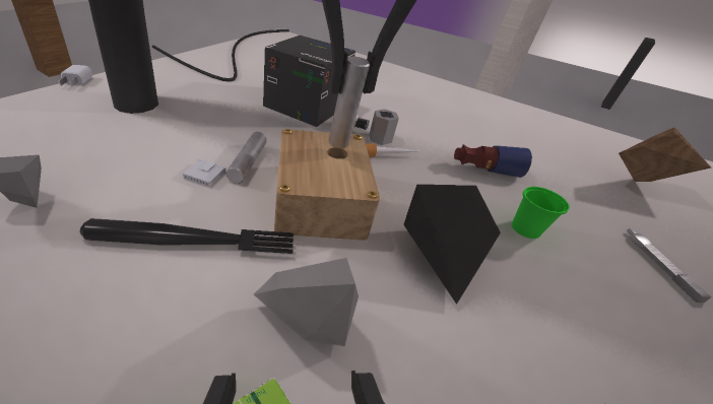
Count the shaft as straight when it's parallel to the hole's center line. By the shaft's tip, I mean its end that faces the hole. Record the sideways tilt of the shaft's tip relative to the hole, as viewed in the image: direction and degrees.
Left, 2°

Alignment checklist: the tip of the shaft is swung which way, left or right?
left

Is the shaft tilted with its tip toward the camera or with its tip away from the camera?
It's tilted 2° with its tip away from the camera.

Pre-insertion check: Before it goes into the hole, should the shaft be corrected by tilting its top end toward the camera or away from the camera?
Its top end should be tilted 2° away from the camera.
